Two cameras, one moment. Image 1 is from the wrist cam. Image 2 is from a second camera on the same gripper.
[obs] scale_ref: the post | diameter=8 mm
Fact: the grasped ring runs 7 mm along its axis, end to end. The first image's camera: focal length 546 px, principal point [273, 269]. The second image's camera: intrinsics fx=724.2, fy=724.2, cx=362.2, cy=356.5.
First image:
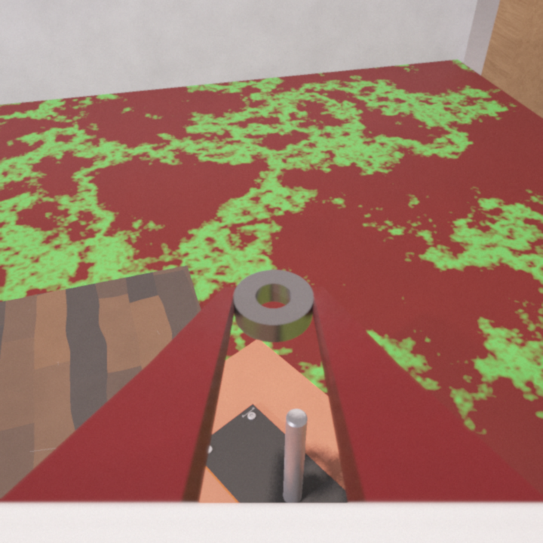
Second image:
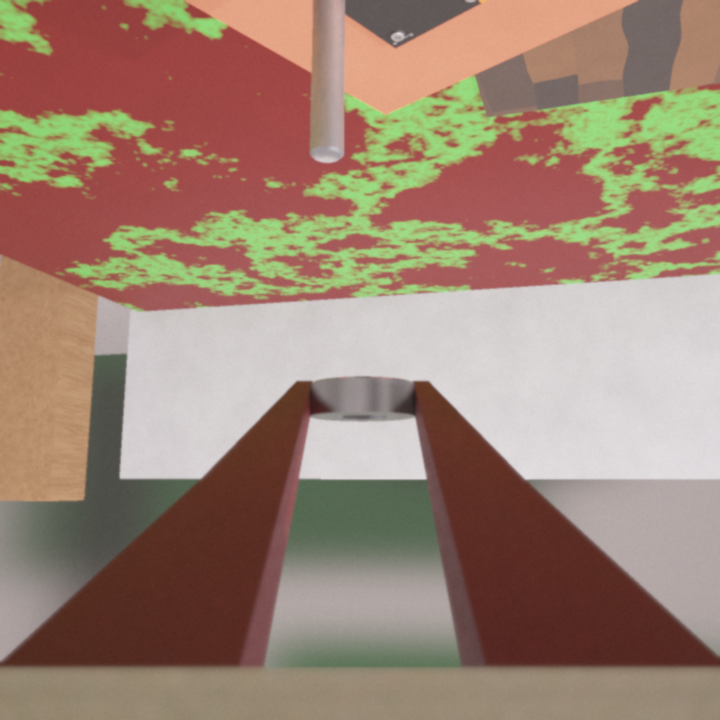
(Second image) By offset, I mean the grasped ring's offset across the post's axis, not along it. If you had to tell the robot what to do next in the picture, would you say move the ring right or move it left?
I'd say move it left.
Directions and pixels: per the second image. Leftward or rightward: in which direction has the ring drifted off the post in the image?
Rightward
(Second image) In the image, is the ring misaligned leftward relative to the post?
No
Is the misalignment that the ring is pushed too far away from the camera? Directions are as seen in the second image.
No
